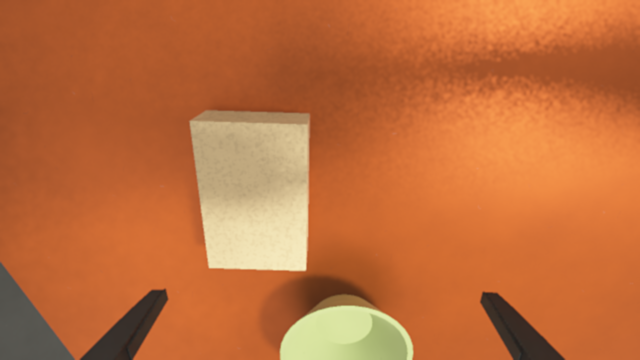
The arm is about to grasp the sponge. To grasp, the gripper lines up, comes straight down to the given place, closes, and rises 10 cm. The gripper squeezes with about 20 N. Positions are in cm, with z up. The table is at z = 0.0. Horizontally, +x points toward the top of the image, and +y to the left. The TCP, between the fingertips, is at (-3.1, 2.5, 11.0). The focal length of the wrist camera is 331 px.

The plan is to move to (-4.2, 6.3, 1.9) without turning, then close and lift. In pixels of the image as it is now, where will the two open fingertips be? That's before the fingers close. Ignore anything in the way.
(173, 198) and (345, 199)

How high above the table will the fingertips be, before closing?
1.9 cm

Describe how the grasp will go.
It's held firmly, and lifts cleanly.

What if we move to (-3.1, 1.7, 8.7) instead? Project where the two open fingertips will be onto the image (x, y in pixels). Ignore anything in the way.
(212, 251) and (474, 253)

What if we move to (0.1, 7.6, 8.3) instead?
(44, 172) and (324, 173)
